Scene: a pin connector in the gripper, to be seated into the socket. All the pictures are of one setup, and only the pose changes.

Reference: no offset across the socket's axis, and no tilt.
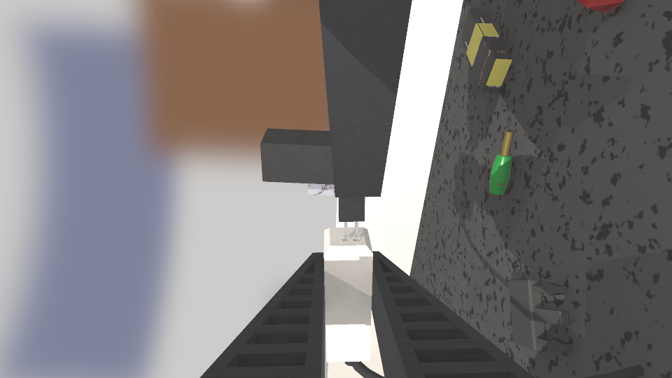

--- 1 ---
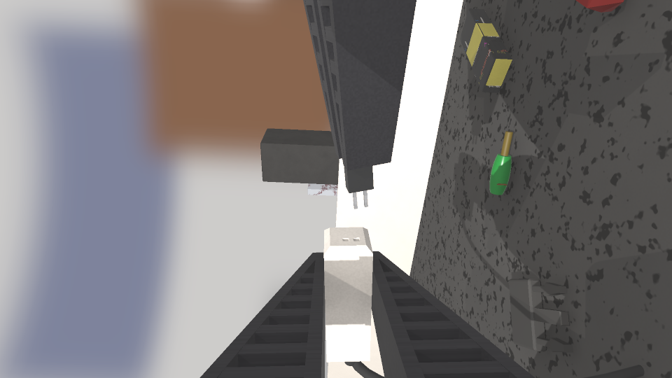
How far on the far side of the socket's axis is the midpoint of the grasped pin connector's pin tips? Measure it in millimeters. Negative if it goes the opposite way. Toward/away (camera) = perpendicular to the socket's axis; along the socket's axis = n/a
4.5
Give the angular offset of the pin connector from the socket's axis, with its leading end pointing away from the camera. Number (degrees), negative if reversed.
6.7
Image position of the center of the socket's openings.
(351,239)

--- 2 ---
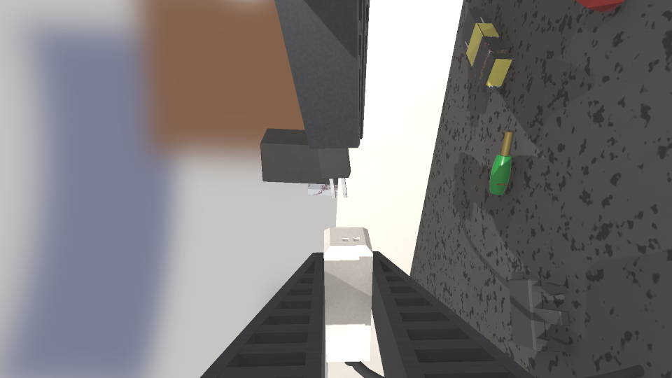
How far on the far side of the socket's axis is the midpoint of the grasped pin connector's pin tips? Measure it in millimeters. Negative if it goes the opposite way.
-3.1
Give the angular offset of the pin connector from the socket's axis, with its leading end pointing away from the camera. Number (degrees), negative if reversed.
0.5
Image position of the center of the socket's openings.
(351,239)
